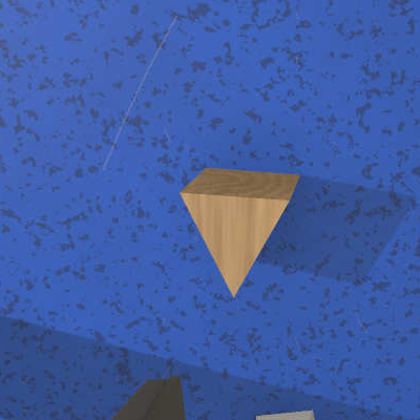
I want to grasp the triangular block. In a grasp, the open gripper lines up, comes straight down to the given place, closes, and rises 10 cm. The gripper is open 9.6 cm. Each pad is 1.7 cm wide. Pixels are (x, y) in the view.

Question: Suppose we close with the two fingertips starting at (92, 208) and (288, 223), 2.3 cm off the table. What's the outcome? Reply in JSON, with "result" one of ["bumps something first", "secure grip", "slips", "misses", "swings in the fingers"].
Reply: {"result": "secure grip"}
